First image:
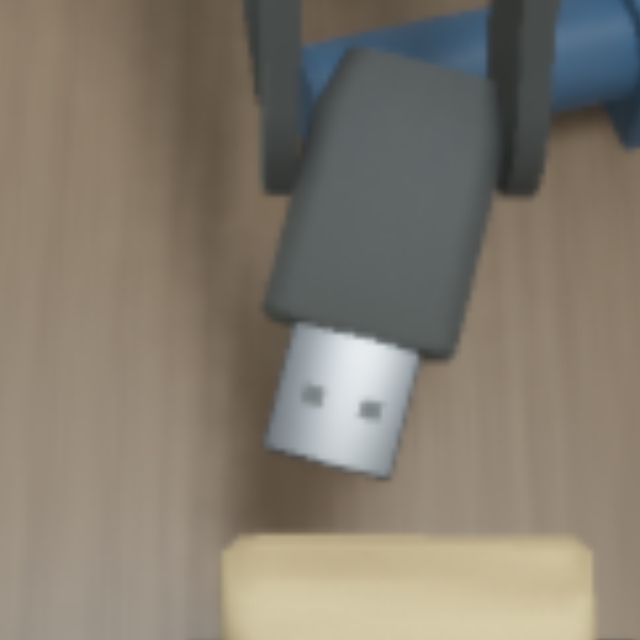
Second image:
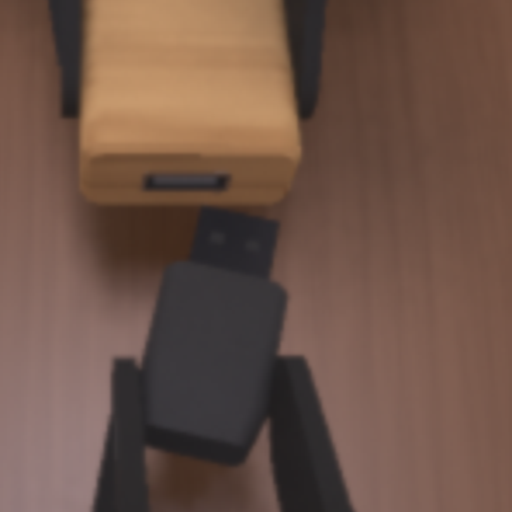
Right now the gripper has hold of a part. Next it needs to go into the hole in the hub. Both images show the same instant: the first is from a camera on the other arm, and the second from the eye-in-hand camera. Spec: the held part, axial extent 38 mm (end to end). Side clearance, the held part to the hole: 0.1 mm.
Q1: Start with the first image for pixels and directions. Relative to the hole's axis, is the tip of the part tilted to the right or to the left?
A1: left
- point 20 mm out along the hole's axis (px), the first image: (398, 346)
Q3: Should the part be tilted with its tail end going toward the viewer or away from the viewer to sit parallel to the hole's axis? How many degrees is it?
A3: away, 10°
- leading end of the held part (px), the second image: (239, 220)
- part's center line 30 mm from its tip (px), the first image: (402, 152)
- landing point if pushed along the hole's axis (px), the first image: (326, 549)
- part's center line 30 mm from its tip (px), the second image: (202, 393)
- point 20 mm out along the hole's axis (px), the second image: (192, 304)
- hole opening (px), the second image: (186, 182)
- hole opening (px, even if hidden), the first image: (404, 555)
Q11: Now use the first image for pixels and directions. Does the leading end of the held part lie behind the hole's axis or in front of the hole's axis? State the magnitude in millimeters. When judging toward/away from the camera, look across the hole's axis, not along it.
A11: in front, 3.3 mm
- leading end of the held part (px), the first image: (324, 465)
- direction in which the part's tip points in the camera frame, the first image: [-0.25, 0.97, 0.02]
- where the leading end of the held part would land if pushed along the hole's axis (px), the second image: (235, 174)
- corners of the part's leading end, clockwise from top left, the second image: (201, 202), (280, 220), (275, 238), (198, 221)
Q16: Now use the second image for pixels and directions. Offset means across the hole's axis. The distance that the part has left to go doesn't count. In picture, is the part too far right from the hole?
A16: Yes
